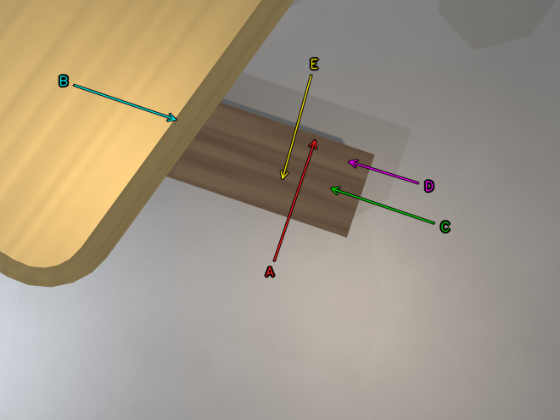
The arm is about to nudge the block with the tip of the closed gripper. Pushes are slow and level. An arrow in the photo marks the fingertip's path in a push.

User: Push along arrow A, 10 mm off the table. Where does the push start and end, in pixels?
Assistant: From (274, 260) to (314, 140)

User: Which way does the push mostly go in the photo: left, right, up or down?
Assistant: up

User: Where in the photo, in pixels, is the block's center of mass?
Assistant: (249, 160)

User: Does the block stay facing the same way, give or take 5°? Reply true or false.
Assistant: false
